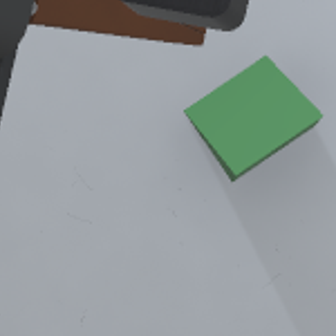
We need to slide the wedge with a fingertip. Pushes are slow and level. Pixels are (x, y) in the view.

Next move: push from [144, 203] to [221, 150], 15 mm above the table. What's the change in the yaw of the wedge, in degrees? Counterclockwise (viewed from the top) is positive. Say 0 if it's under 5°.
0
